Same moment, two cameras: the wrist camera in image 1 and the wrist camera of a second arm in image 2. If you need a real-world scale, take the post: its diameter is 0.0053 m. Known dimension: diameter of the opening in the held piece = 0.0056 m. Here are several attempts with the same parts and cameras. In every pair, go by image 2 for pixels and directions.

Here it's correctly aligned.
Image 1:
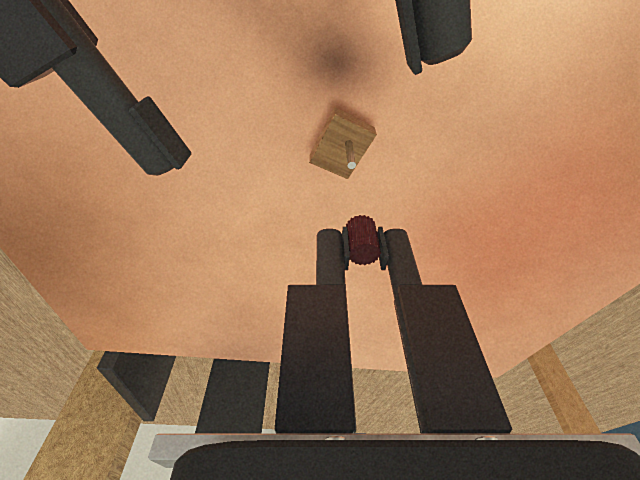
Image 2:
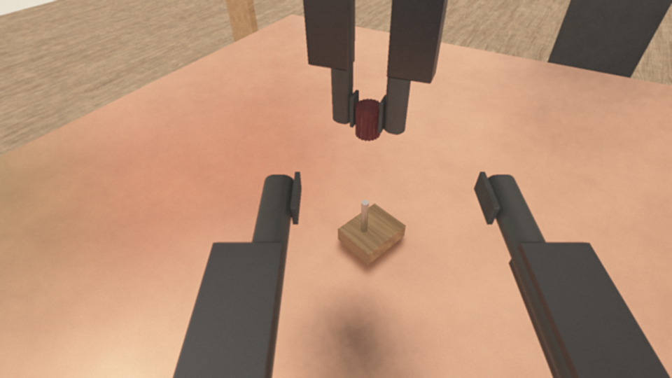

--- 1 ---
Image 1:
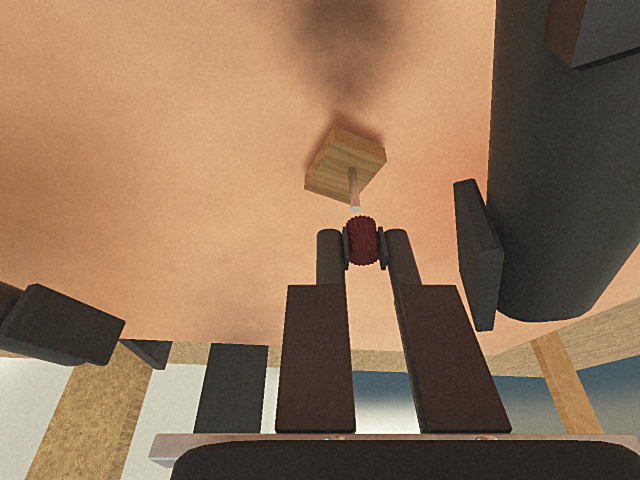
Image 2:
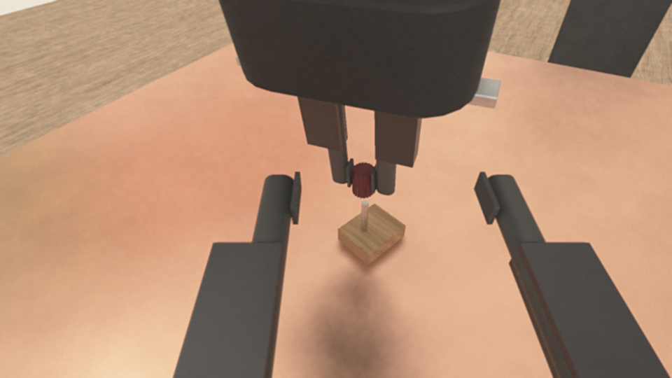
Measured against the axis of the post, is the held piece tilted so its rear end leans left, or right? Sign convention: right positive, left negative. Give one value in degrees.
0

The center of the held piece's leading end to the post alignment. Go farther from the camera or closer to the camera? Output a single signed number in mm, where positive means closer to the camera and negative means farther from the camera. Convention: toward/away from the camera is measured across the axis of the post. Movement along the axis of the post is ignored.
0.6

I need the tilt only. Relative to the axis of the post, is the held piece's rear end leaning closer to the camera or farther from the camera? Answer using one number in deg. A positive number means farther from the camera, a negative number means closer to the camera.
0

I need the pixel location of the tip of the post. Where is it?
x=365, y=202

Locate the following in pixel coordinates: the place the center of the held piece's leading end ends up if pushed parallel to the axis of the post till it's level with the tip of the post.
x=362, y=201

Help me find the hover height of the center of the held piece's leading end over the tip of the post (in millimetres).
10.3 mm

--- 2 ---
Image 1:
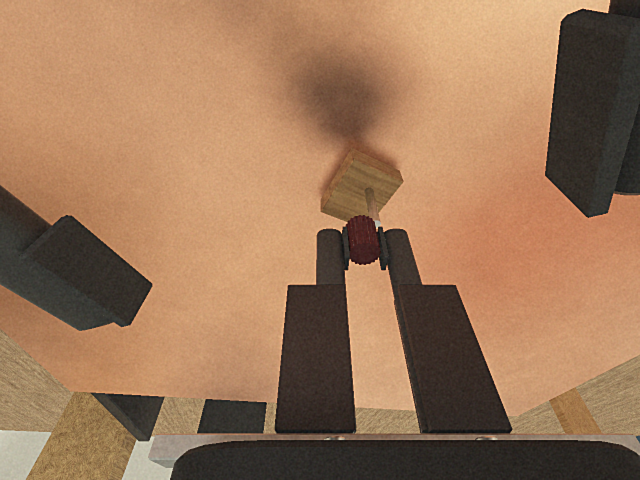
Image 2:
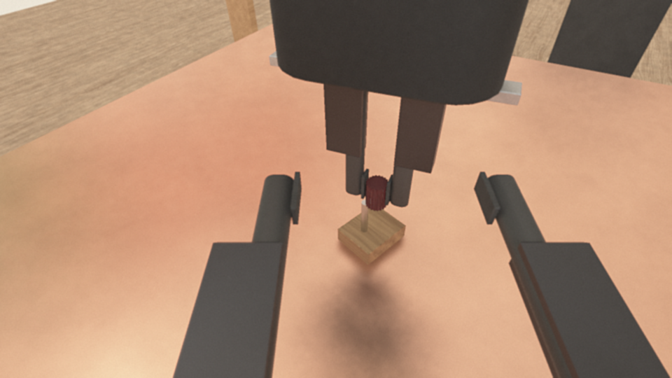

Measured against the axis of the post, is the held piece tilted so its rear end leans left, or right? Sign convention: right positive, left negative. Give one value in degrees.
0

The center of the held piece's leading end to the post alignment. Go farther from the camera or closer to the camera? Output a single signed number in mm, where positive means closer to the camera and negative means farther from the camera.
-3.4

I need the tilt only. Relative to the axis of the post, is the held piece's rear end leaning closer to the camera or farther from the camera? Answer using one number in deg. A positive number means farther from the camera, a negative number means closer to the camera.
0

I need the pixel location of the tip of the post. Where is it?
x=365, y=202

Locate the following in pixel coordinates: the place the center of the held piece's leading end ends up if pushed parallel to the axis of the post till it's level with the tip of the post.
x=375, y=206

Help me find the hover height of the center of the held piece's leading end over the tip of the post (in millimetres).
3.0 mm

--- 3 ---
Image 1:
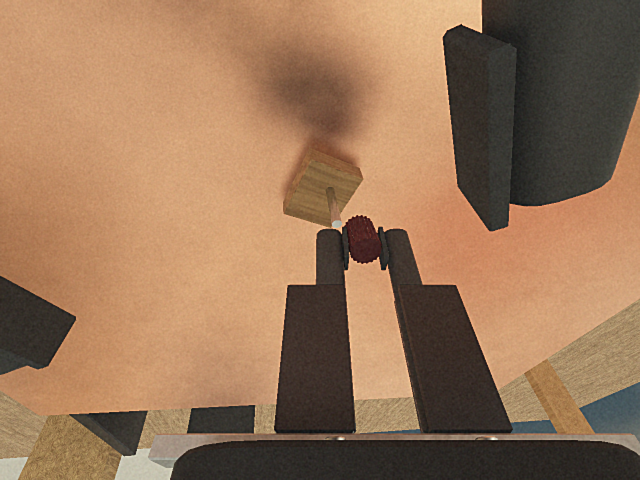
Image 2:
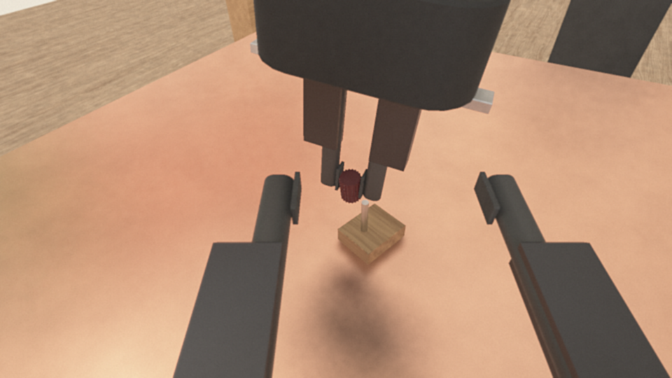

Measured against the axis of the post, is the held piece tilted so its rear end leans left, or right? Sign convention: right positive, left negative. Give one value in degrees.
-2

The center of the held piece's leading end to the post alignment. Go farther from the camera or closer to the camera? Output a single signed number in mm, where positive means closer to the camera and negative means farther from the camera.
3.4

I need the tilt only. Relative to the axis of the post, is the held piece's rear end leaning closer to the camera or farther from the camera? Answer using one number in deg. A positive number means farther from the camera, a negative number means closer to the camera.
-9

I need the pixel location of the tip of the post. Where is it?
x=365, y=202

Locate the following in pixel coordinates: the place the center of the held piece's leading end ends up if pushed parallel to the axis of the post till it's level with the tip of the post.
x=351, y=198

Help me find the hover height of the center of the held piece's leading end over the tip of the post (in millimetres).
3.7 mm

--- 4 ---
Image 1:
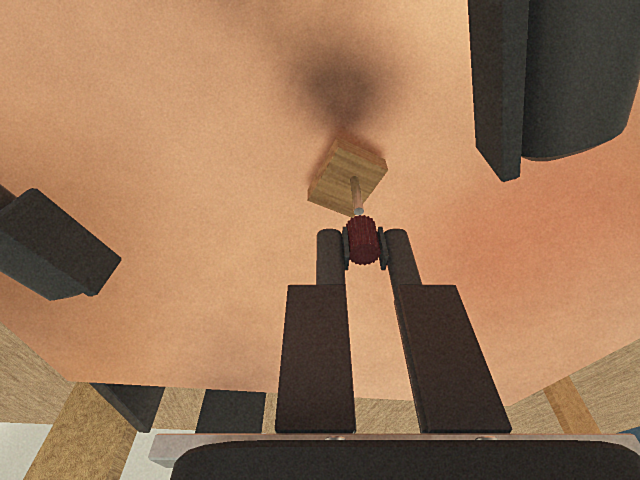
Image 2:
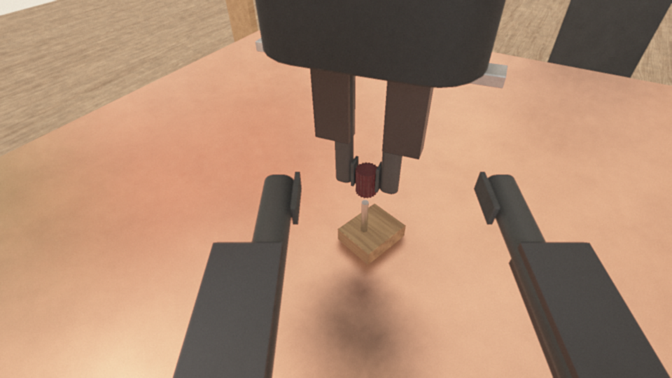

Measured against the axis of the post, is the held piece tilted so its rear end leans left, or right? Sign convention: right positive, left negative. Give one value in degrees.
0

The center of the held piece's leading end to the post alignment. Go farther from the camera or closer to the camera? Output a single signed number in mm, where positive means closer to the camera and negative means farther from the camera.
1.5

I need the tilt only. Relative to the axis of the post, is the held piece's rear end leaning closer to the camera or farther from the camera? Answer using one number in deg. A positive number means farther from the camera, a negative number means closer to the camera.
0

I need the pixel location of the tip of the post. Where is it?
x=365, y=202

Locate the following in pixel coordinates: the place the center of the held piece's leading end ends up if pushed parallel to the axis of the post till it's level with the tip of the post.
x=365, y=200

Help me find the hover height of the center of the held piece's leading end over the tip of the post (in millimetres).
9.6 mm
